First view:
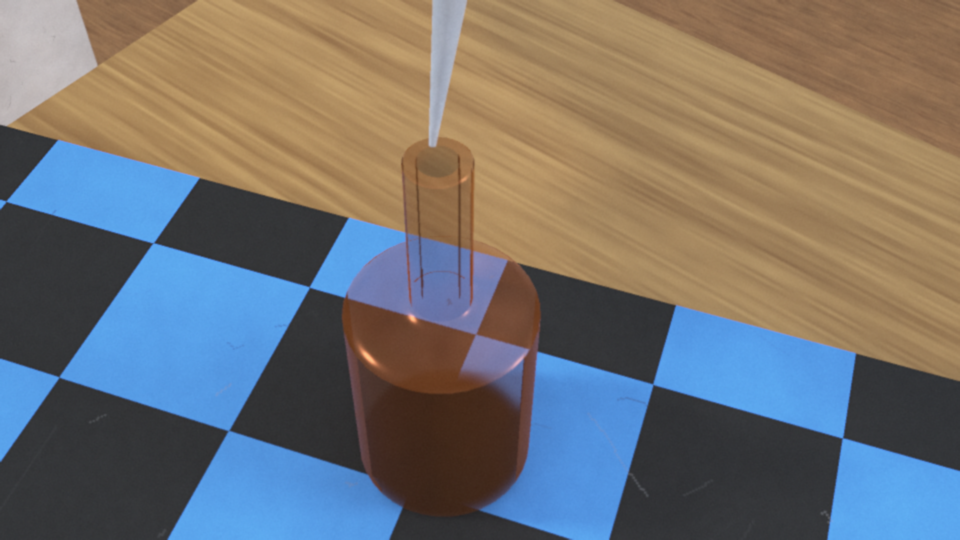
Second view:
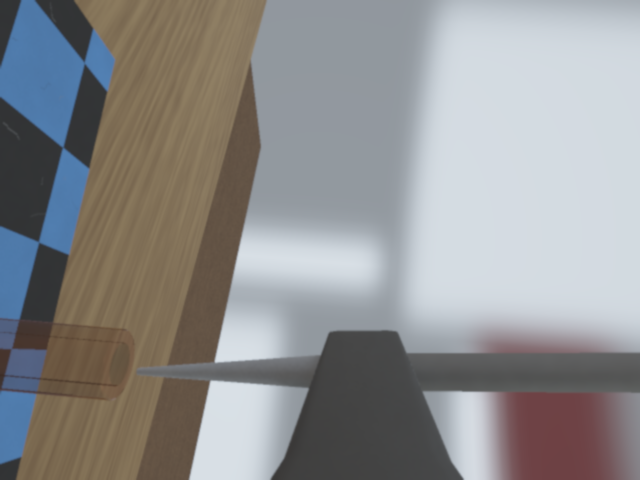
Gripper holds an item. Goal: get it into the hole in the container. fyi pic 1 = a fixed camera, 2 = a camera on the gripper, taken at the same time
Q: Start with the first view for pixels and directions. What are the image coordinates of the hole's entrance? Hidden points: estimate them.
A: [437, 161]
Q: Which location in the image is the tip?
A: [432, 144]
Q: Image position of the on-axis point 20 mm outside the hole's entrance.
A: [436, 88]
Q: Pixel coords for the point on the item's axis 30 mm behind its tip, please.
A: [447, 22]
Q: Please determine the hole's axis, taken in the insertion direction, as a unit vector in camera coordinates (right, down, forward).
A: [-0.01, 0.64, 0.77]
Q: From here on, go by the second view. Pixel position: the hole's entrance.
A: [120, 364]
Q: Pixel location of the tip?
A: [138, 371]
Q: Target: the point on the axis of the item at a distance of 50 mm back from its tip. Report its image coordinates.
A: [365, 371]
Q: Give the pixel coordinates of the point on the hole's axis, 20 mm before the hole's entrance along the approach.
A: [209, 372]
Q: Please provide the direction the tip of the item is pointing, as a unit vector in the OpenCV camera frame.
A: [-1.00, 0.02, 0.09]
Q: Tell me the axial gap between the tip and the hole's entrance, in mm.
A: 4.3 mm
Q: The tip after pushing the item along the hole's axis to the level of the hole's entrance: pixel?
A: [118, 369]
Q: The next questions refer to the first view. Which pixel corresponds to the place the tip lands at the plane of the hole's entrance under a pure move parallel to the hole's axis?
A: [432, 159]
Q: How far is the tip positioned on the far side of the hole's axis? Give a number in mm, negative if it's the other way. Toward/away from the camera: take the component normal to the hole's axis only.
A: 0.5
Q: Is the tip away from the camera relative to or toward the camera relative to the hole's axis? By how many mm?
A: away, 0.5 mm
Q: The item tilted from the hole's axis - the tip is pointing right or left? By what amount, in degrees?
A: left, 6.5 degrees
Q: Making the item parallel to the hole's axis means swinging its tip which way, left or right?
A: right
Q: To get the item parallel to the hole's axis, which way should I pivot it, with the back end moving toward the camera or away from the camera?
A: toward
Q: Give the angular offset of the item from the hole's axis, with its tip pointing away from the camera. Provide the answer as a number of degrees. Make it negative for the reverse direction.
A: -3.1
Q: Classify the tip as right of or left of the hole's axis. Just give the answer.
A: left
